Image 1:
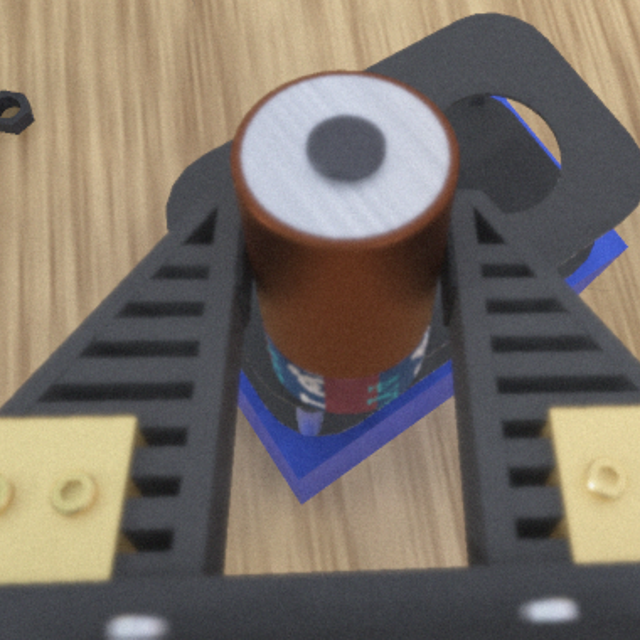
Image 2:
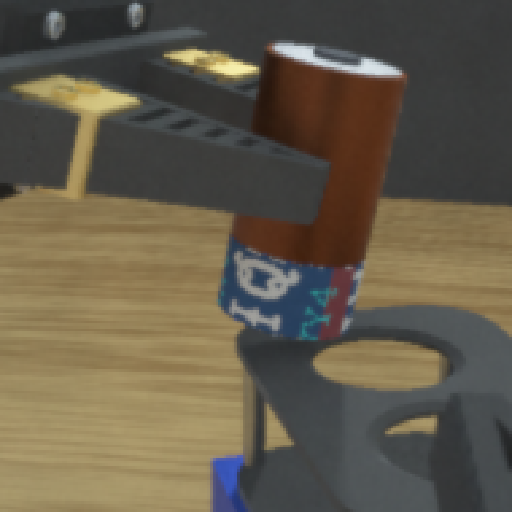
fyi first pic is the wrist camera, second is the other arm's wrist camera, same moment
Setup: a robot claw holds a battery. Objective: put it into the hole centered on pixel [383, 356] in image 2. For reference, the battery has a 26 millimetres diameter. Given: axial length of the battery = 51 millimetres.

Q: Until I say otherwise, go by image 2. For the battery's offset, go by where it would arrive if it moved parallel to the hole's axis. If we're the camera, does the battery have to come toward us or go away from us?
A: toward us
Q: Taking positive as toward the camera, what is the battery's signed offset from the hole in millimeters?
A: -4.9 mm
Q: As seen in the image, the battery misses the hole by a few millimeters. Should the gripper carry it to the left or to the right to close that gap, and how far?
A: To the right, 19.4 mm
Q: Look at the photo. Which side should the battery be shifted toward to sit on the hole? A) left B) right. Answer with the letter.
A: B
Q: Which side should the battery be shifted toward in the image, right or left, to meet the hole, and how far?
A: Right, 19.4 mm
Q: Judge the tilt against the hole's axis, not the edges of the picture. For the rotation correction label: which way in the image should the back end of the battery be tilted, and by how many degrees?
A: Left, 11°
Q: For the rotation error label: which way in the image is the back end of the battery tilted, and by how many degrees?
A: Right, 11°
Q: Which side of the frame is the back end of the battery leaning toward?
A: Right
